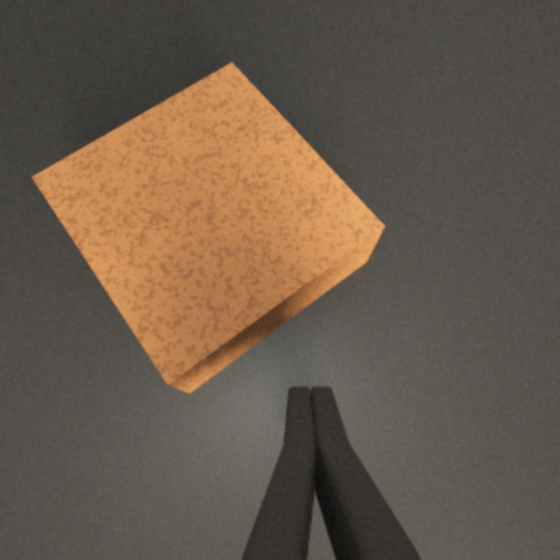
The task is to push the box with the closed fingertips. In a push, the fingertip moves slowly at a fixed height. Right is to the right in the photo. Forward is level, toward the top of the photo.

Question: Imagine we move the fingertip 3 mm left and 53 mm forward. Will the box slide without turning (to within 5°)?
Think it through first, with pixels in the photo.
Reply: The push goes from [309, 413] to [298, 267].
In the photo, it goes mostly up.
The center of mass is at [211, 222]. Projected to the push's height, it's at [213, 229].
The push's line passes right of the center of mass.
Pushing up, right of the center of mass, turns it counterclockwise.
Answer: No.
